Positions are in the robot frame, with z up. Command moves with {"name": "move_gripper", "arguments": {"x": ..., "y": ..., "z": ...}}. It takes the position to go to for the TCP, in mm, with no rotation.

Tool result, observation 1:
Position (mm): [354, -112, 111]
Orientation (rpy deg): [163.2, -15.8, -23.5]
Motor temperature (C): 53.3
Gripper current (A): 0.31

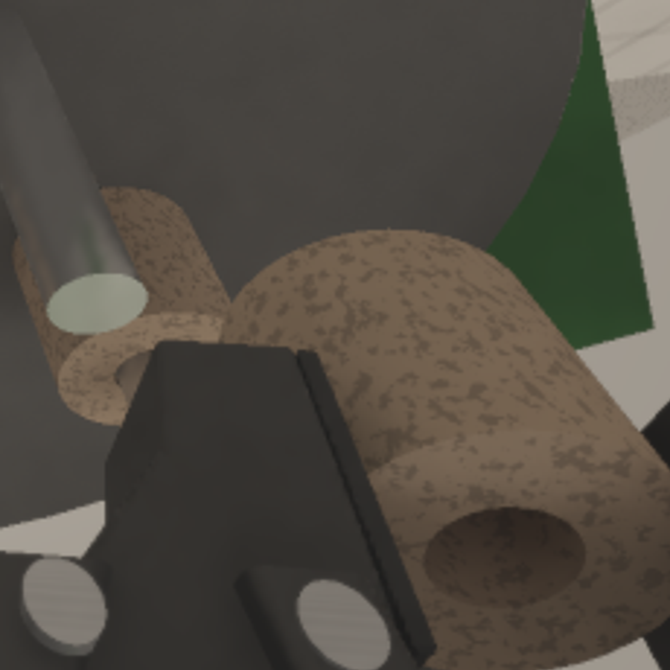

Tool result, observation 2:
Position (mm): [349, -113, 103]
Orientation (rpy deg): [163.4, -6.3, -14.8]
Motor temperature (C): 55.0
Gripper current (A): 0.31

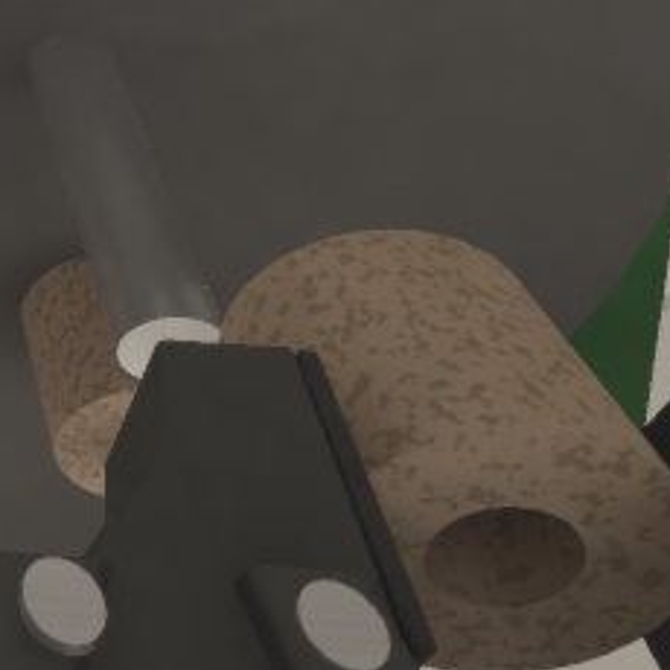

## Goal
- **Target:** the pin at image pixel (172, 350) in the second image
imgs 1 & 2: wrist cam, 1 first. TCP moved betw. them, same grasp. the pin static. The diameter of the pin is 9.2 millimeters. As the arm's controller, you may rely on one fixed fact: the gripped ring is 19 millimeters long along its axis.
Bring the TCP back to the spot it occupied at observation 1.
{"name": "move_gripper", "arguments": {"x": 354, "y": -112, "z": 111}}
